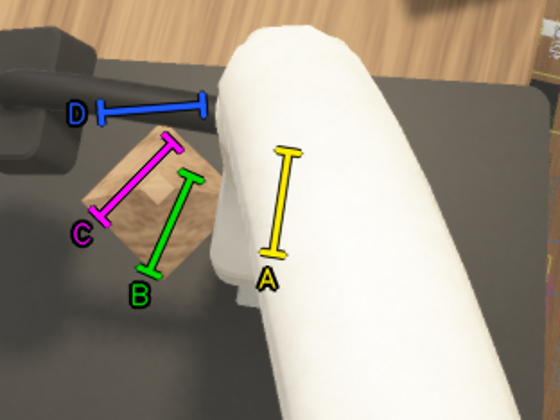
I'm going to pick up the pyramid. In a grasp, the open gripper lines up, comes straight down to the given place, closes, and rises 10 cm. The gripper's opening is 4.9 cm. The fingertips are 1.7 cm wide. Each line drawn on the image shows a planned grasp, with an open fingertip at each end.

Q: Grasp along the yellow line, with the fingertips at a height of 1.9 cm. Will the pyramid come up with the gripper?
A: No
